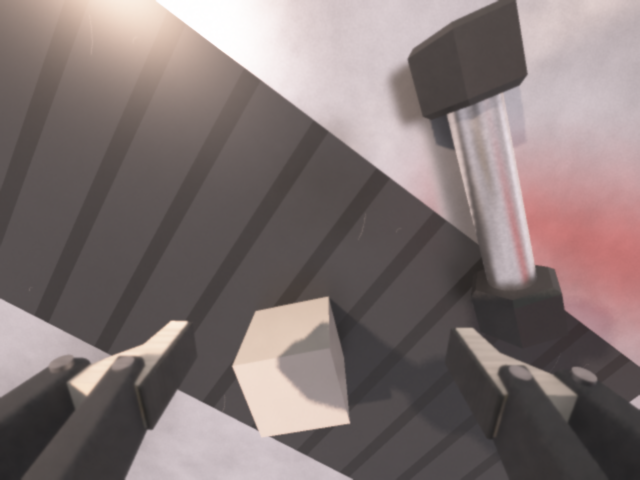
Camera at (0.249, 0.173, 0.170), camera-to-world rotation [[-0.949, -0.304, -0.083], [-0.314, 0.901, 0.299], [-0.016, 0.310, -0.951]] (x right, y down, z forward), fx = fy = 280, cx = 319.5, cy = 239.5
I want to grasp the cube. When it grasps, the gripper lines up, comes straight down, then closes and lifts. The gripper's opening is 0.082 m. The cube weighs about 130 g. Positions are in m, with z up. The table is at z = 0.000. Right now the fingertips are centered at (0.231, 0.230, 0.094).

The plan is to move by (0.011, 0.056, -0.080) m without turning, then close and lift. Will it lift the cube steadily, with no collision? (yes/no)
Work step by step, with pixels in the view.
Open fingertips: (217, 323) and (342, 325)
Their height above the table: 0.014 m
Way in: clear.
The fingers overlap it by 0.039 m from their tips.
Width at the pads: 0.055 m
Once gripped, the pads press on it about 10° from head-on.
Weight: about 130 g
Center of mass: (297, 361), 0.020 m horizontally from the middle of where it's gripped
The pads can hold that.
Answer: yes

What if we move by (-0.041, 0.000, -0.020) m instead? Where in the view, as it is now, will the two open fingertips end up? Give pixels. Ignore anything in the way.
(316, 334) and (519, 339)

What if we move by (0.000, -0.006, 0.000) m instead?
(200, 325) and (456, 331)
